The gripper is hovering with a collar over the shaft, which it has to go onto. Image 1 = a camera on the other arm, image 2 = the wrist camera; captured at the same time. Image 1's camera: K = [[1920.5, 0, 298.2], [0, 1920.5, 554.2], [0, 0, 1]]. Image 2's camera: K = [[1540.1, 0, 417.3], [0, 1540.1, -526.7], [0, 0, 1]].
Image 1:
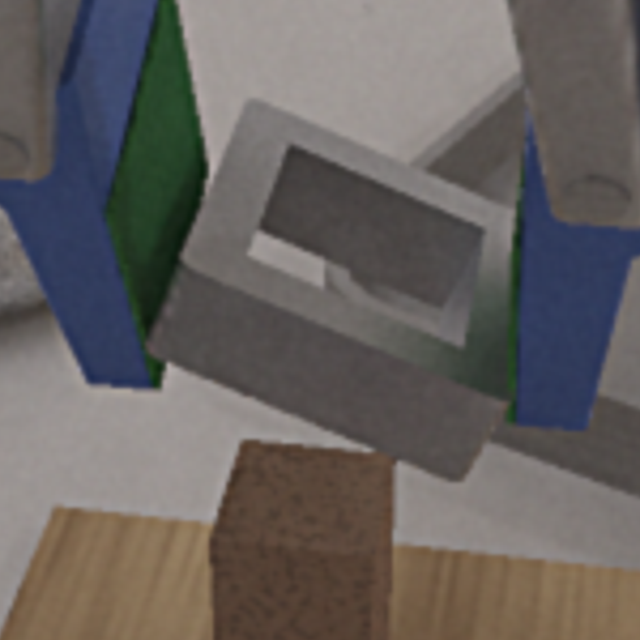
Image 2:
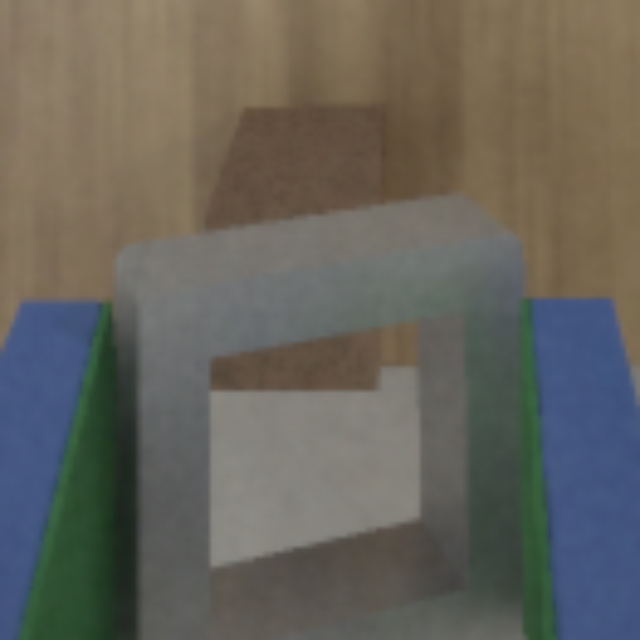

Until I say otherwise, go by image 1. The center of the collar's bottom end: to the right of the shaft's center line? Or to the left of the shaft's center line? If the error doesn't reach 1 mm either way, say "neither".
Right
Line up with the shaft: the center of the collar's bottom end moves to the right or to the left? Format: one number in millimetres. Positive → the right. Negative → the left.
-2
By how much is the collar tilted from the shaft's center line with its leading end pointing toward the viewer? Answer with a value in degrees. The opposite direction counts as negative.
-3
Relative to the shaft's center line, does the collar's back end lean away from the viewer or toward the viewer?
Toward
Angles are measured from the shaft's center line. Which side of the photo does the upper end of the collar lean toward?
The right.
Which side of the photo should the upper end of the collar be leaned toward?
The left.
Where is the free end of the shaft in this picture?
(304, 495)
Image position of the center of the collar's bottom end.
(331, 326)
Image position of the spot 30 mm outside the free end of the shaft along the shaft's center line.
(302, 218)
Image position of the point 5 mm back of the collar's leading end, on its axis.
(352, 282)
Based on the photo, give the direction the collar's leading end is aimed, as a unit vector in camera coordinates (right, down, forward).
[-0.36, 0.67, 0.65]
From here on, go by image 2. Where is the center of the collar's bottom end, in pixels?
(302, 413)
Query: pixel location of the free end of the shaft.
(292, 300)
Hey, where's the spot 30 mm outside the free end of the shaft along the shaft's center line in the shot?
(255, 496)
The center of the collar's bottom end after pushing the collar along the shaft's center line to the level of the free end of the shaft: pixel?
(319, 299)
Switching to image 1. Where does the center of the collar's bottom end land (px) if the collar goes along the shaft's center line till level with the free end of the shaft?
(330, 497)
